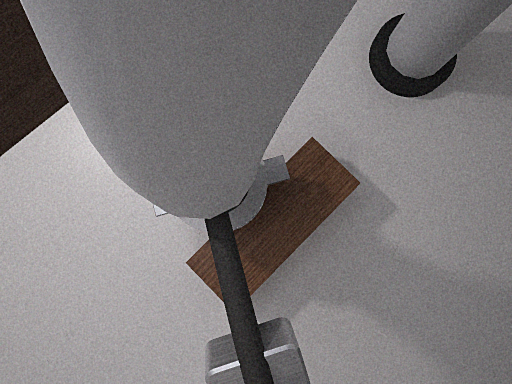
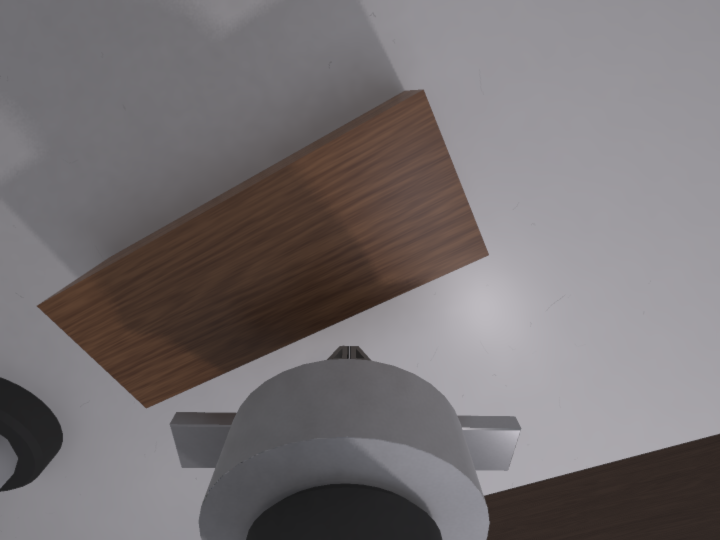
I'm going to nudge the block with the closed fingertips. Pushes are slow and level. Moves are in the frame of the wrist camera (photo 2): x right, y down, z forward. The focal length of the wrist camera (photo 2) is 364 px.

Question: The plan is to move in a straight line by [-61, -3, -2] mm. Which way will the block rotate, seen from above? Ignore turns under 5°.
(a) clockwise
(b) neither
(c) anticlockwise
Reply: a

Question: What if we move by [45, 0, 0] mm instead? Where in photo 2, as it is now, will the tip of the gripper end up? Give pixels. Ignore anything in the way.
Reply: [446, 354]
